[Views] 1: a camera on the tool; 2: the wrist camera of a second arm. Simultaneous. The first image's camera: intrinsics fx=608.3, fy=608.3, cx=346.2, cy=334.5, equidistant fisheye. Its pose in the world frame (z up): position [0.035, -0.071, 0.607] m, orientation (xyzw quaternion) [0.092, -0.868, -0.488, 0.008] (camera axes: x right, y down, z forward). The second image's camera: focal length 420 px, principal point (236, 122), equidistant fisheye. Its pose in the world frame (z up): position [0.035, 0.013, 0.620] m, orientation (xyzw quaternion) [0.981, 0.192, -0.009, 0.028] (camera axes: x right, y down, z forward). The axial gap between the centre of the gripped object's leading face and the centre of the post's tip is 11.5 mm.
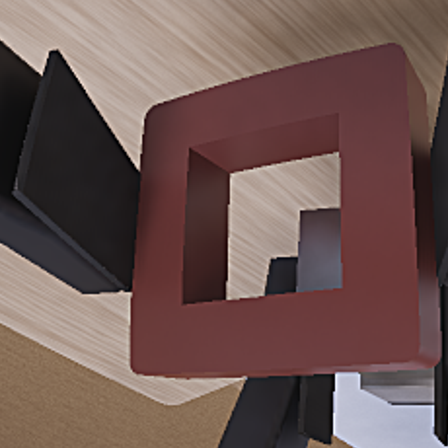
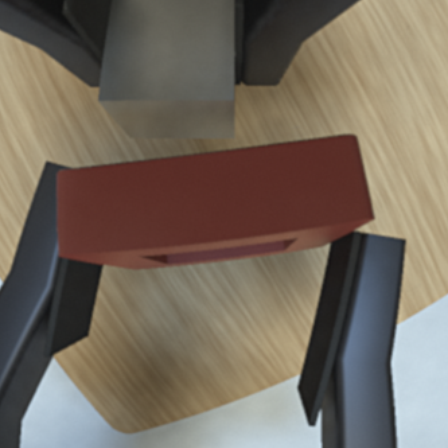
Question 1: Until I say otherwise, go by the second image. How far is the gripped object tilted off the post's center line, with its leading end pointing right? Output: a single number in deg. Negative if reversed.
-7
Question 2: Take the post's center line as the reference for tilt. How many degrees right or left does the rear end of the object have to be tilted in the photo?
7° left.
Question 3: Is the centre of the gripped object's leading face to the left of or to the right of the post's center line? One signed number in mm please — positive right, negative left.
+7.5
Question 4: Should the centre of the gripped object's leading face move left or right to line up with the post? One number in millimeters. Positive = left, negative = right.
+7.5
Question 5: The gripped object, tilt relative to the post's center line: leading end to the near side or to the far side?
Far side
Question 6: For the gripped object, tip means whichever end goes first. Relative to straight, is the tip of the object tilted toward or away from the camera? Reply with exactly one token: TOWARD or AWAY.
AWAY
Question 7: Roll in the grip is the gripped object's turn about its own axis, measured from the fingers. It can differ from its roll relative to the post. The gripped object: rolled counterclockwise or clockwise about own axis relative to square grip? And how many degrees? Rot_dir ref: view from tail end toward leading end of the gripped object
Counterclockwise, 1°
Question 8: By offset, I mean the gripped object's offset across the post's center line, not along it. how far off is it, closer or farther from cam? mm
farther, 1.4 mm
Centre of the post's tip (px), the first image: (361, 267)
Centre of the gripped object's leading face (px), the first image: (295, 232)
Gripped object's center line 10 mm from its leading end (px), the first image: (262, 212)
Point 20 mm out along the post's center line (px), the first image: (328, 221)
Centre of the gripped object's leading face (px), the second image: (214, 188)
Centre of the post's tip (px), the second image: (173, 121)
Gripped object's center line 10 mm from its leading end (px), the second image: (221, 245)
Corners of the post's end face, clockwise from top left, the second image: (97, 100), (234, 100), (234, 138), (129, 138)
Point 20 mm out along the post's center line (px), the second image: (170, 235)
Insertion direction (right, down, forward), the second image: [0.00, -0.95, 0.31]
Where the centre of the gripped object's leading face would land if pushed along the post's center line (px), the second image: (215, 125)
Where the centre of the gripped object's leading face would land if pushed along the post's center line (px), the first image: (317, 256)
